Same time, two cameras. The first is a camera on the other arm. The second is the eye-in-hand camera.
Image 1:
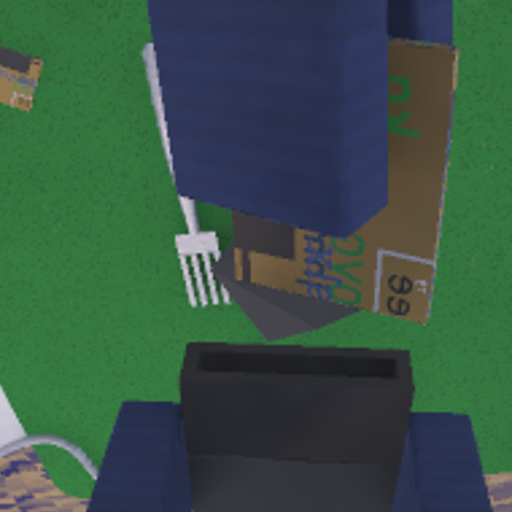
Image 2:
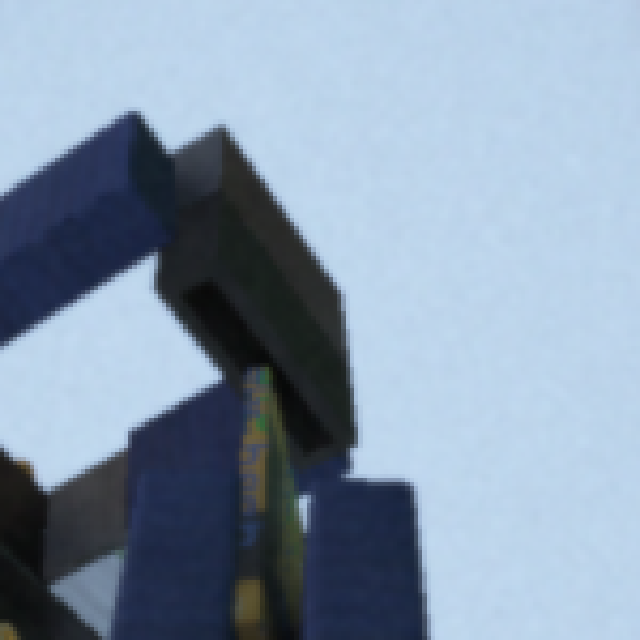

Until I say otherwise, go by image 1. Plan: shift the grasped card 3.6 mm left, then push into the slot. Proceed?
Not yet. Twist the grasped card 20.9° counterclockwise, as seen from its tail end. Then make that move, and push it straight in.

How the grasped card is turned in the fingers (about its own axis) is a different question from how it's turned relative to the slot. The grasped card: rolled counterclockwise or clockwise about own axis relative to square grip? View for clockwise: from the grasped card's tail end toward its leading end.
Counterclockwise
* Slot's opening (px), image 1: [297, 364]
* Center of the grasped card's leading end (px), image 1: [330, 296]
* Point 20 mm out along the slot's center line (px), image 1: [302, 228]
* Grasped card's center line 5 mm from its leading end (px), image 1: [331, 261]
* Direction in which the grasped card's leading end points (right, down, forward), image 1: [0.03, 0.74, 0.68]
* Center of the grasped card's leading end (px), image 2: [279, 461]
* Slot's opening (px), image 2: [261, 371]
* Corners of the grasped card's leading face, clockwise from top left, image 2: [246, 368], [268, 366], [307, 542], [288, 544]
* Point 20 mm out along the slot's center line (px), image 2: [262, 501]
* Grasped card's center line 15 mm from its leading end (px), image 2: [276, 567]
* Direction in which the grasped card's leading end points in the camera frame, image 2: [0.05, -0.64, 0.77]
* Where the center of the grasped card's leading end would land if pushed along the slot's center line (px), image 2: [277, 394]
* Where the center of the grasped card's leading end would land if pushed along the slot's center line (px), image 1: [325, 366]

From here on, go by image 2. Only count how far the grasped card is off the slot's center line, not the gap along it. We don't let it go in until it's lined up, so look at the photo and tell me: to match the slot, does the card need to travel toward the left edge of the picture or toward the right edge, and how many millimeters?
Toward the left edge, 1.7 mm

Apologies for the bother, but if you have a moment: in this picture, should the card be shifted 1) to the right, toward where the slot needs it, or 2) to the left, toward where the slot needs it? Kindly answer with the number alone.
2

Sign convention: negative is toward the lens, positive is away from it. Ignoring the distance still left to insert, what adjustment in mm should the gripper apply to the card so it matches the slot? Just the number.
-3.2
